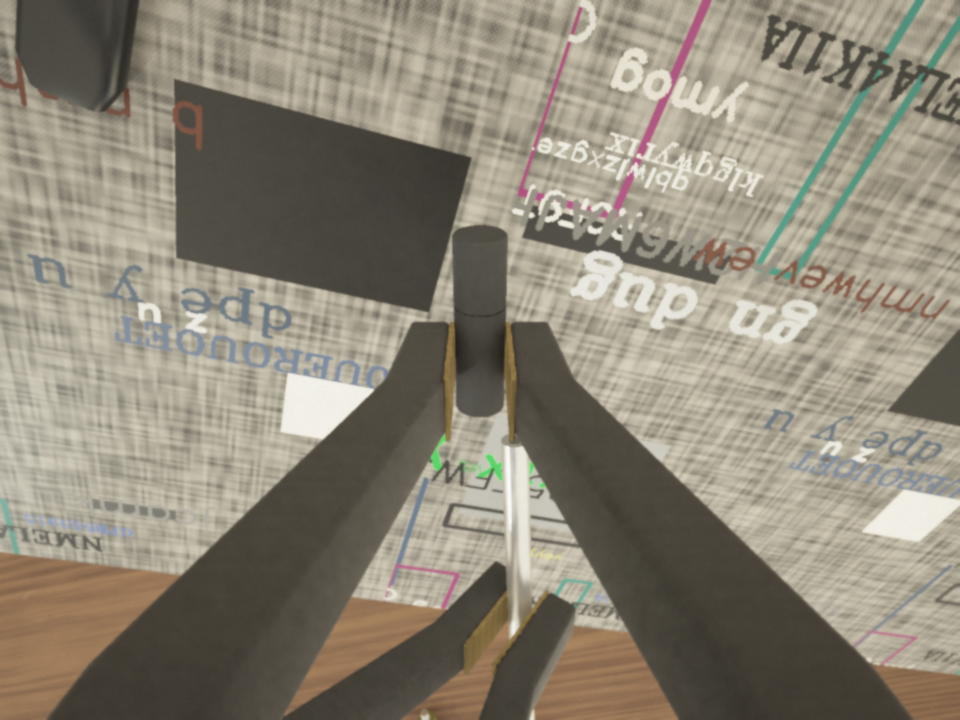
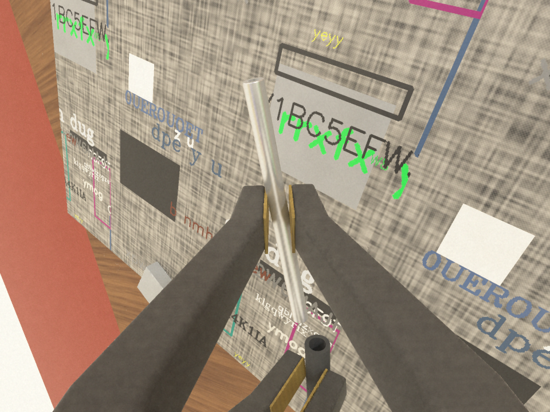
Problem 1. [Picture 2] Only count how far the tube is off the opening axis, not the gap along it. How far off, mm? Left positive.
6.4 mm
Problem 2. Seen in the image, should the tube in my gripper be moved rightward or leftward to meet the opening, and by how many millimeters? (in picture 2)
Rightward, 6.4 mm
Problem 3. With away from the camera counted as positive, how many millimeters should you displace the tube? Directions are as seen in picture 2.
-4.5 mm
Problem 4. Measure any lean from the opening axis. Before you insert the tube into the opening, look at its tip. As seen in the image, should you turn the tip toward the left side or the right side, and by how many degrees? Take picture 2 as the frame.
The left side, 6 degrees
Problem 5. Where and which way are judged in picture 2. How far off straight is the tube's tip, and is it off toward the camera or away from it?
4°, away from the camera
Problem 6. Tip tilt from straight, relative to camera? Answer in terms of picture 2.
4° away from the camera.
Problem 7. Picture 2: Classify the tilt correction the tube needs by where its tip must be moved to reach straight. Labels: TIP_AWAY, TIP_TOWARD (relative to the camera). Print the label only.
TIP_TOWARD
